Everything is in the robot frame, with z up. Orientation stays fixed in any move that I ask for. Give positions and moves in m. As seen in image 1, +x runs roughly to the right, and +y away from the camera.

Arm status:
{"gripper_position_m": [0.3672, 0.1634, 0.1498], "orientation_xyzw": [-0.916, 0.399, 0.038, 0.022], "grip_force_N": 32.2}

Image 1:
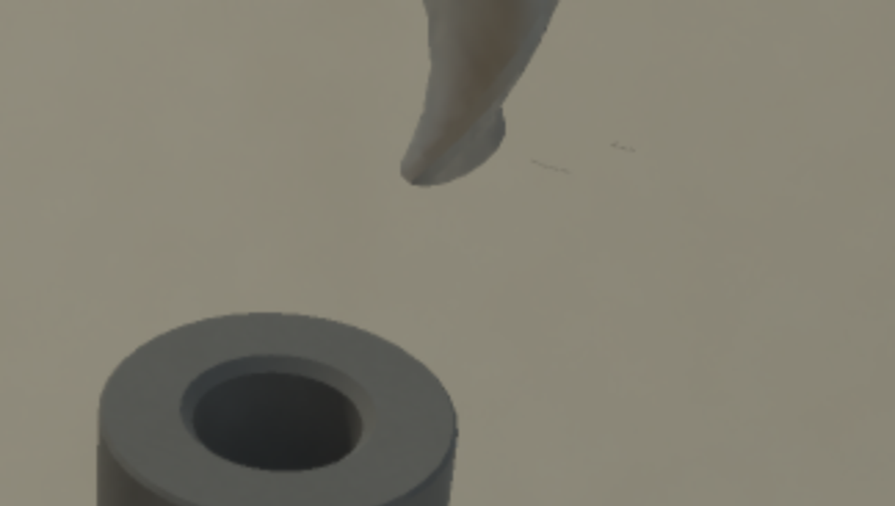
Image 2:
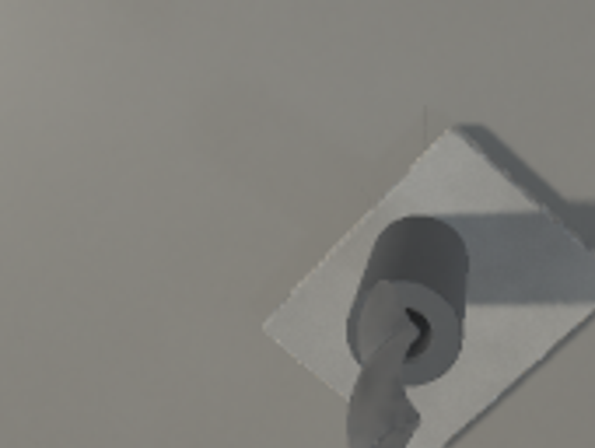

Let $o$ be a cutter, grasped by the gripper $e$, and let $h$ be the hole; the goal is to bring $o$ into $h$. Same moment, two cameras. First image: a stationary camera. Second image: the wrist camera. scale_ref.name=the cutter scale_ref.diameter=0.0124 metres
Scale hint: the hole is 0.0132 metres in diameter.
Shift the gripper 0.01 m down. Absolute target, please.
[0.3672, 0.1634, 0.1398]
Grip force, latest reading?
32.2 N
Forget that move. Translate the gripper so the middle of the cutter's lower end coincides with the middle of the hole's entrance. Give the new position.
[0.3560, 0.1519, 0.1321]
